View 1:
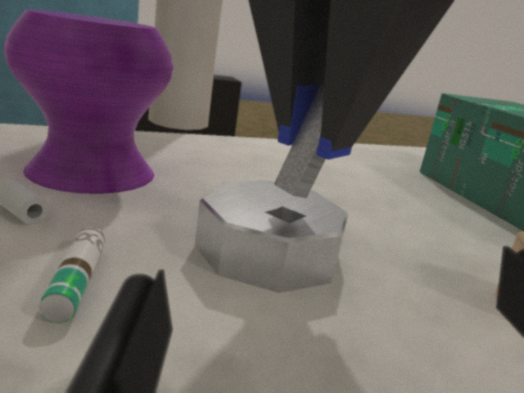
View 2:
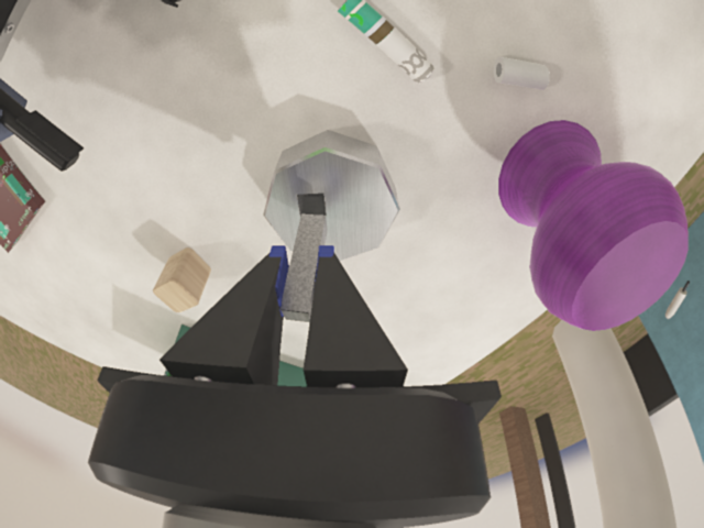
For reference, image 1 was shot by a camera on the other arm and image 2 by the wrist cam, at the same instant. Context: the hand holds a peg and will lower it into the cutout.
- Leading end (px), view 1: (290,191)
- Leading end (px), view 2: (314,221)
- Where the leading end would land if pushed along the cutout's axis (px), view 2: (316,210)

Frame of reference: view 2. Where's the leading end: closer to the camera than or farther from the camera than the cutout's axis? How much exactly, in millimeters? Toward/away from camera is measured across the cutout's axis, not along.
2.5 mm farther

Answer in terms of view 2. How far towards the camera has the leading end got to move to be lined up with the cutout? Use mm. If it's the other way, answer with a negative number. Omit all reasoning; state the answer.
2.5
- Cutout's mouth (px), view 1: (285,214)

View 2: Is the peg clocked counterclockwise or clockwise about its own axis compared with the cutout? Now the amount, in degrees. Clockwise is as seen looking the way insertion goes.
2° clockwise

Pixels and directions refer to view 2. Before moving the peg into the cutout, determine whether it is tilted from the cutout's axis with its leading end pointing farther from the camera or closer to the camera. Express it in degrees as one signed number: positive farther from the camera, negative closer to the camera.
-19

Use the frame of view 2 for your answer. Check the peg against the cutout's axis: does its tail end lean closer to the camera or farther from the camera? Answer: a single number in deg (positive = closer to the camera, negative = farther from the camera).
-19

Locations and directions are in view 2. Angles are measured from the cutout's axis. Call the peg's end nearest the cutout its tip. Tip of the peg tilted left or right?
Right
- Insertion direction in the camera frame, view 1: [-0.15, 0.92, 0.35]
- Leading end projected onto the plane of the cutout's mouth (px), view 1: (286,210)
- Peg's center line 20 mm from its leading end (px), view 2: (306,262)
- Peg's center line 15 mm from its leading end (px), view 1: (306,157)
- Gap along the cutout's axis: 8.3 mm

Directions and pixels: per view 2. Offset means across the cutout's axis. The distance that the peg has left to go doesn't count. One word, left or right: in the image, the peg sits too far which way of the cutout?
right
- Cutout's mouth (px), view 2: (311,205)
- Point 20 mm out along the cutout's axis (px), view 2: (307,233)
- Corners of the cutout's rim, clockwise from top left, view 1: (265,212), (282,205), (306,216), (289,223)
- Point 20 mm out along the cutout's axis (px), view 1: (294,165)

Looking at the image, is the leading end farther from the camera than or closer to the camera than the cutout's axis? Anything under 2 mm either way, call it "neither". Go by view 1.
Farther

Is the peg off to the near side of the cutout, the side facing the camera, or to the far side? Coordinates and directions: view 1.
far
